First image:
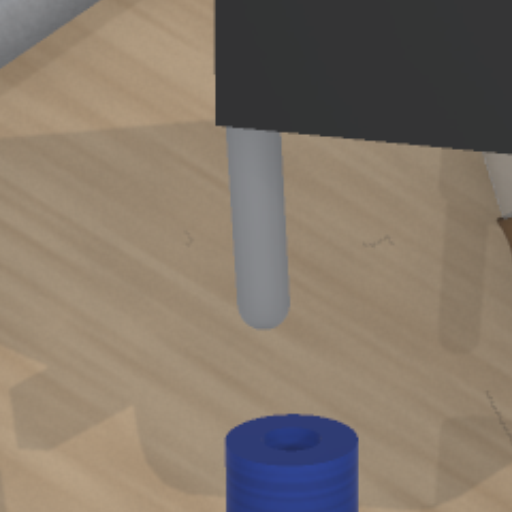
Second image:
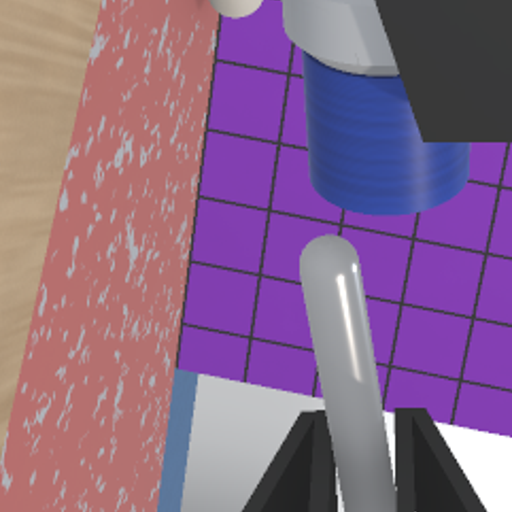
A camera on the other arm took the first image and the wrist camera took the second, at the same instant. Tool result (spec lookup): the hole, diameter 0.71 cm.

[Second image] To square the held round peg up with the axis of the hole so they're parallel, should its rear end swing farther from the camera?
No
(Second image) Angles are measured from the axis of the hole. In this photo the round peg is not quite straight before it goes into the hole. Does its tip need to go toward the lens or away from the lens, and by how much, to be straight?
Away from the lens, 2°
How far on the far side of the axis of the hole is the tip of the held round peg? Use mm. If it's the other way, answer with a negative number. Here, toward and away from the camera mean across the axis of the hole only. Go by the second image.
4.4
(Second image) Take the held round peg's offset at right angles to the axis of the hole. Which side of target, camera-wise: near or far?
Far.
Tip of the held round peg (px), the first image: (265, 327)
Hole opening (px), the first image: (291, 438)
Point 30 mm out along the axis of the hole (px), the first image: (290, 188)
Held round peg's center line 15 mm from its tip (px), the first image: (258, 209)
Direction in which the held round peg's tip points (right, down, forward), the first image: [0.04, 0.96, 0.27]
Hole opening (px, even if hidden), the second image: (389, 169)
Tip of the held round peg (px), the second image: (325, 241)
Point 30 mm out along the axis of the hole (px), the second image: (396, 406)
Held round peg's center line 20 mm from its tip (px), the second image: (349, 385)
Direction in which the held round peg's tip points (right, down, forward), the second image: [-0.10, -0.88, -0.47]
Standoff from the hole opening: 11.3 mm
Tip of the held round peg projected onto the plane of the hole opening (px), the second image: (320, 149)
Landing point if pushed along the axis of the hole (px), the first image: (265, 415)
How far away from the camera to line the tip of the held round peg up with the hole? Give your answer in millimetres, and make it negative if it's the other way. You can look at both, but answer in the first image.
-7.5
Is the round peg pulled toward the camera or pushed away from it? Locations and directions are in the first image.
pushed
